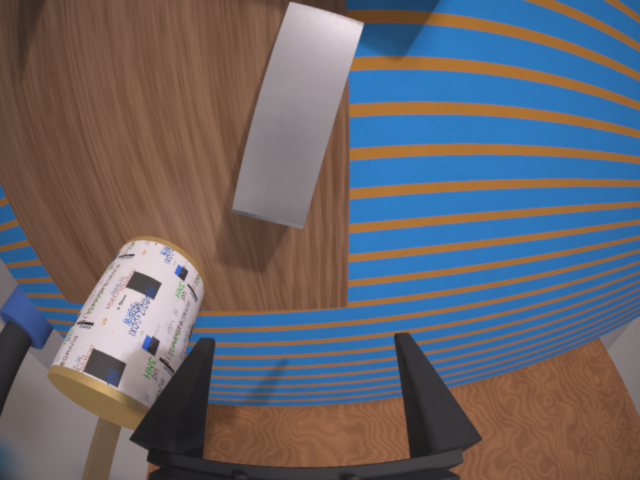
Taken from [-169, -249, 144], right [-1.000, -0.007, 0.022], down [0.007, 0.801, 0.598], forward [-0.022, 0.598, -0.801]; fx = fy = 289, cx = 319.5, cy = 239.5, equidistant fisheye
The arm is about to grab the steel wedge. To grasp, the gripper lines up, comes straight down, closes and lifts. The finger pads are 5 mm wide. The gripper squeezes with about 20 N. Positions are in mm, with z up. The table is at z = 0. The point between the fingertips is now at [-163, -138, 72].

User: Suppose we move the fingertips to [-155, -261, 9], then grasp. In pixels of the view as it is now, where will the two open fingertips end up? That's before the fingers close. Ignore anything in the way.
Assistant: [190, 43] and [376, 27]

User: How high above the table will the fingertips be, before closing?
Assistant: 9 mm

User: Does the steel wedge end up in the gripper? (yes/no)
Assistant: no

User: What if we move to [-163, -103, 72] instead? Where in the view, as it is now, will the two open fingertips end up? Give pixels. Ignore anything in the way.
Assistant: [230, 374] and [380, 371]

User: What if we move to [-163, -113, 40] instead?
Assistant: [236, 320] and [375, 316]

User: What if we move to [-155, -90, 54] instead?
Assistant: [228, 357] and [360, 356]

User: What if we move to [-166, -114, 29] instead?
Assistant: [243, 305] and [377, 300]
